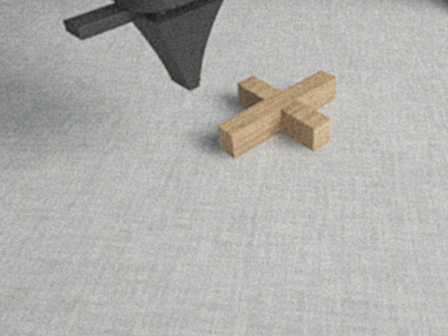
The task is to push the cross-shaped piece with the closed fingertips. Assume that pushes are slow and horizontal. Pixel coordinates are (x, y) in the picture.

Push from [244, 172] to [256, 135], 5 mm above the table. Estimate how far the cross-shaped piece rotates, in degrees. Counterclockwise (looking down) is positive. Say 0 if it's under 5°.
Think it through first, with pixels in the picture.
In the picture, it goes mostly up.
The center of mass is at [281, 111]. Projected to the push's height, it's at [281, 116].
The push's line passes left of the center of mass.
Pushing up, left of the center of mass, turns it clockwise.
Answer: -16
